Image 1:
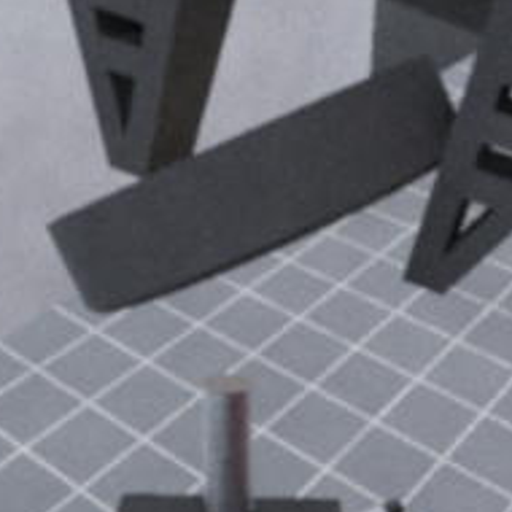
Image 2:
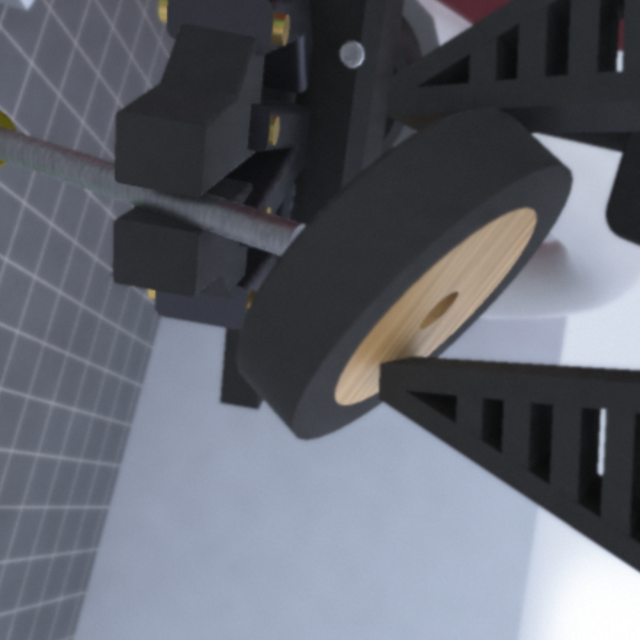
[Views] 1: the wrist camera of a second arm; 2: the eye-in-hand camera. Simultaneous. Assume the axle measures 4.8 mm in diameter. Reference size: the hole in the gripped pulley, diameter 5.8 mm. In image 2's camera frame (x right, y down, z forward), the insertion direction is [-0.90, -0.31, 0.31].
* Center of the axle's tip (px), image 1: (227, 383)
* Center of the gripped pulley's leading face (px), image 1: (279, 226)
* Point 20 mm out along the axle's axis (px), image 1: (225, 183)
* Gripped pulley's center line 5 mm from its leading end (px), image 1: (259, 180)
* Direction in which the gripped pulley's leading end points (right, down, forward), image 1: [0.41, 0.90, 0.16]
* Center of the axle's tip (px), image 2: (299, 242)
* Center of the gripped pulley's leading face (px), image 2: (381, 251)
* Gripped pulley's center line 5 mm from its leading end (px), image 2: (411, 281)
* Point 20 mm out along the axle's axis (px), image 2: (440, 289)
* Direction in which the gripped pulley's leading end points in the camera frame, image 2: [-0.68, -0.70, 0.20]
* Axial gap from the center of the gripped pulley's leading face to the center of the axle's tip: 14.5 mm
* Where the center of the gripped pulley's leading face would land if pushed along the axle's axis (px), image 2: (273, 216)
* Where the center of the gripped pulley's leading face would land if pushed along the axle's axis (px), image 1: (278, 360)
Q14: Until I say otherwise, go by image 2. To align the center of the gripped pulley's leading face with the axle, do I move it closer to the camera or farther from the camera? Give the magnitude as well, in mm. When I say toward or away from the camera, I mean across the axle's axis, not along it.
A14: Farther, 7.6 mm
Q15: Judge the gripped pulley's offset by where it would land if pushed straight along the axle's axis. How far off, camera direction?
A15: 7.6 mm too close to the camera.
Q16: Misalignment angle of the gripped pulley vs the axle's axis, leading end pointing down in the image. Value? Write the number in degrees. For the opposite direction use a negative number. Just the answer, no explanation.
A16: -26.2
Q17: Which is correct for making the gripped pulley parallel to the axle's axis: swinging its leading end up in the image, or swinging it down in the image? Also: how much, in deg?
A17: Down, 26.2°
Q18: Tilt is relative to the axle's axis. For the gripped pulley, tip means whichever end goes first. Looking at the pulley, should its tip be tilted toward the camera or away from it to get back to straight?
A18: away
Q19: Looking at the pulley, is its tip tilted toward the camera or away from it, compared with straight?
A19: toward
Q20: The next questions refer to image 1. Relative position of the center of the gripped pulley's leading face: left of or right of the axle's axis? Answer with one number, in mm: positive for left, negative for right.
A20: -5.2
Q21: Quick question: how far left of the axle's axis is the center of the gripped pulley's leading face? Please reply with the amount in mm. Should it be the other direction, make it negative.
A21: -5.2
